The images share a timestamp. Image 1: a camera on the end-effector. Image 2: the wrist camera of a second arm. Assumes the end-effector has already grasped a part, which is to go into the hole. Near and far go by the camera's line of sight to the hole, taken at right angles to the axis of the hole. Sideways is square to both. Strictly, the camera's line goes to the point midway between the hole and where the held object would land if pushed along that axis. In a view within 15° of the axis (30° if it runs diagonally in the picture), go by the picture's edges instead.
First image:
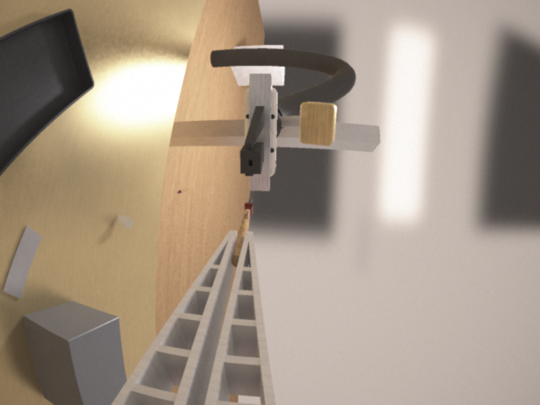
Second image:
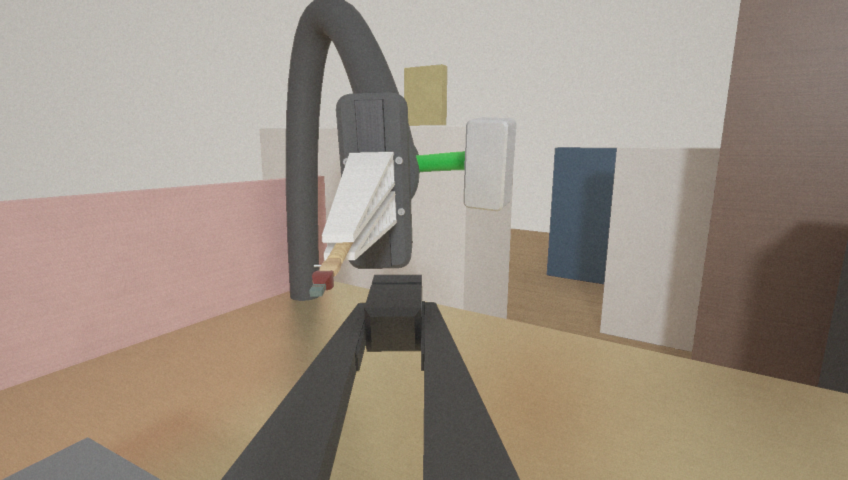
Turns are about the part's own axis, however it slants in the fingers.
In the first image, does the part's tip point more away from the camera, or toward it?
Away
